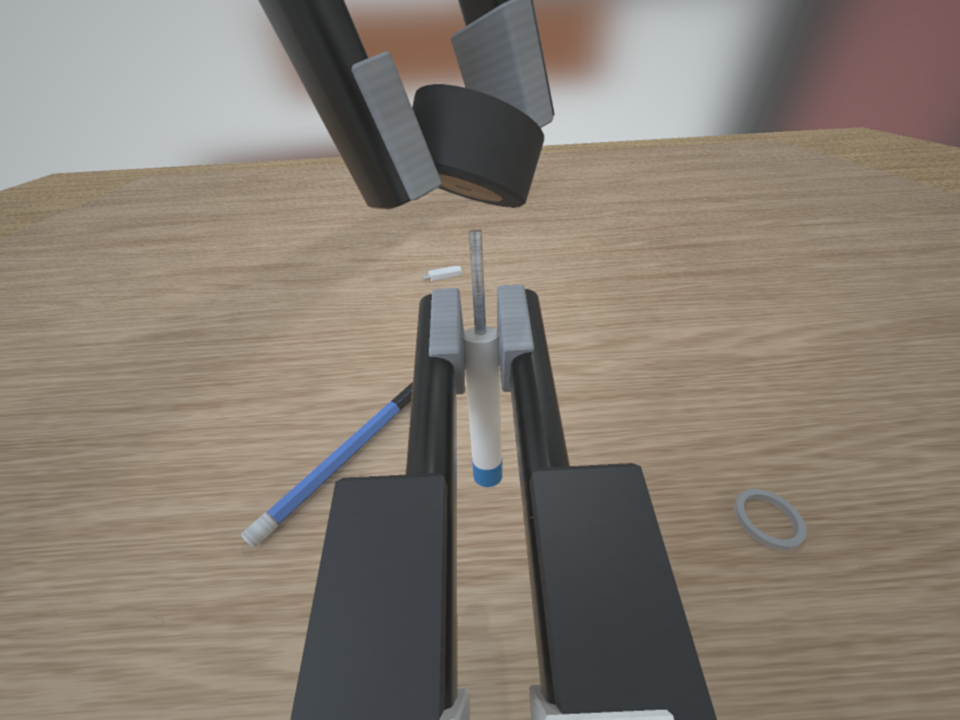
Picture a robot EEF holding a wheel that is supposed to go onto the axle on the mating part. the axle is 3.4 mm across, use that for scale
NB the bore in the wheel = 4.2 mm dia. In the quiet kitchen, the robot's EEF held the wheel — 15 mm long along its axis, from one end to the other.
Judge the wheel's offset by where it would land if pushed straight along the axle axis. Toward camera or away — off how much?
3 mm away from the camera.
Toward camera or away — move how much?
3 mm toward the camera.
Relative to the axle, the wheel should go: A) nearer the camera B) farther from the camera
A
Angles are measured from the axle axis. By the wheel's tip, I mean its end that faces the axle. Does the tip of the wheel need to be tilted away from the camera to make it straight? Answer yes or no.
yes
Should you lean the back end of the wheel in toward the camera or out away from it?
toward
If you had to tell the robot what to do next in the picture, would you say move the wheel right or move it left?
I'd say move it right.
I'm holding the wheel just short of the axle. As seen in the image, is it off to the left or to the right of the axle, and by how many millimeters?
To the left, 2 mm
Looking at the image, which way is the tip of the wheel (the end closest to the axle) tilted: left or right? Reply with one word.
left
